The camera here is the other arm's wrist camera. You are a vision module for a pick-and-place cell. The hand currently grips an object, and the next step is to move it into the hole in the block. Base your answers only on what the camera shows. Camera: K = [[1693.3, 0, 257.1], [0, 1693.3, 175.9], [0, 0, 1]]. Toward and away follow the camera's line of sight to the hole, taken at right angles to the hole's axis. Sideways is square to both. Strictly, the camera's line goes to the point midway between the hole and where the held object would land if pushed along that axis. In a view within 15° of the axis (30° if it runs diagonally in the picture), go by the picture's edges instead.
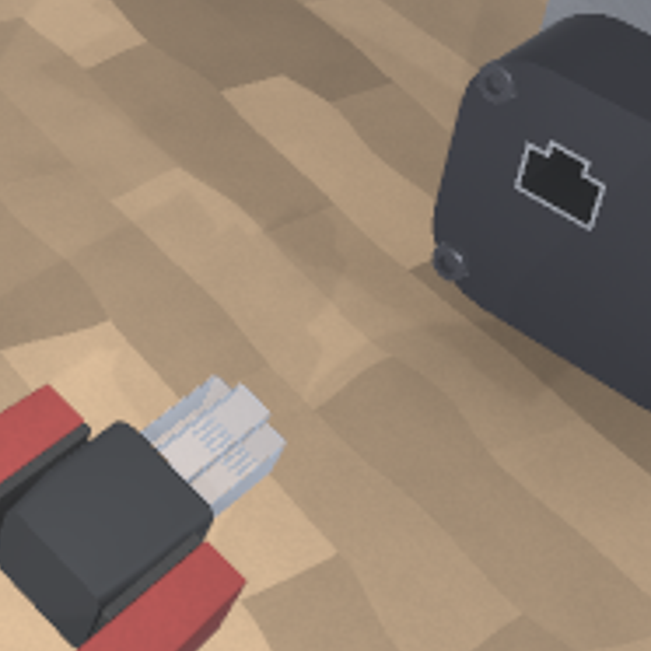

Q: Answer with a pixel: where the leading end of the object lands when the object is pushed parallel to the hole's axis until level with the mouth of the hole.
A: [559, 185]
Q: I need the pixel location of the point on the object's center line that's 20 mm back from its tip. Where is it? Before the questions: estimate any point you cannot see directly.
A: [125, 516]
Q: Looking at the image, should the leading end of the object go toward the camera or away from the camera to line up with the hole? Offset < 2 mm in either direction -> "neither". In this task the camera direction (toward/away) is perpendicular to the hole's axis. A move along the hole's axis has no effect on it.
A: neither
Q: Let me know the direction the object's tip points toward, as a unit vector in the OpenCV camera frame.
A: [0.66, -0.43, 0.62]
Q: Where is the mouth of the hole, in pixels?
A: [559, 186]
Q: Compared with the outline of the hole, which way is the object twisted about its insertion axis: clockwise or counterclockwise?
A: It's twisted clockwise.
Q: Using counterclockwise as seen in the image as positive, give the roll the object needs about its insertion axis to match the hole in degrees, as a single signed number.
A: 13.7
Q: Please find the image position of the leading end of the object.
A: [244, 422]
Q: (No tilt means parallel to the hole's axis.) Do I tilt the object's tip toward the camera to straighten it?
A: No.
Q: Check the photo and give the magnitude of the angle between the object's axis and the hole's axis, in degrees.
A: 3.3
